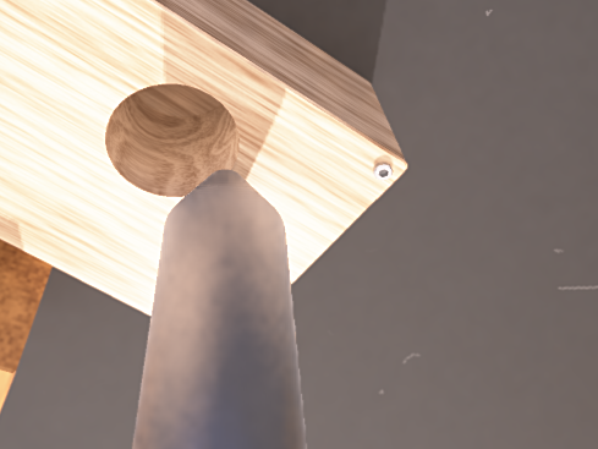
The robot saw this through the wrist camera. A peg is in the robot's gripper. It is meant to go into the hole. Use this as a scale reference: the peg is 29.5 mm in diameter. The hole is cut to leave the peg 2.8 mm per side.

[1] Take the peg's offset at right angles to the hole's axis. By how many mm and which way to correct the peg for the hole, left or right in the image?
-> 14.8 mm left
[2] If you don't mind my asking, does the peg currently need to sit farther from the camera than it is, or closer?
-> closer
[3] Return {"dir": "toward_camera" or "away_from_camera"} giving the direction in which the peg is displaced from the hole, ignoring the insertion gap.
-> {"dir": "away_from_camera"}
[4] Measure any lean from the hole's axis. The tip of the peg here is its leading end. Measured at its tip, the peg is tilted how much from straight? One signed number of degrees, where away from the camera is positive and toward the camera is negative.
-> -3°
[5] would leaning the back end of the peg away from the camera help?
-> no
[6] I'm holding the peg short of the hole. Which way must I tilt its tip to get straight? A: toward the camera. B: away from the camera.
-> B
